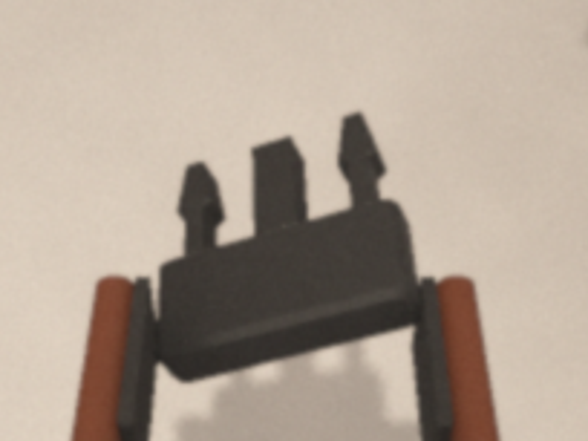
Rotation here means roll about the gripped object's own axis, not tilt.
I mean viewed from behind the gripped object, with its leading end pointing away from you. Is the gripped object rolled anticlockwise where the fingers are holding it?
Yes

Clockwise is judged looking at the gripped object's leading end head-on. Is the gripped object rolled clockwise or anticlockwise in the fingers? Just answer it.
Clockwise

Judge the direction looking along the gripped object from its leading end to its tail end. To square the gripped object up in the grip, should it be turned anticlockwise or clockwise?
Anticlockwise
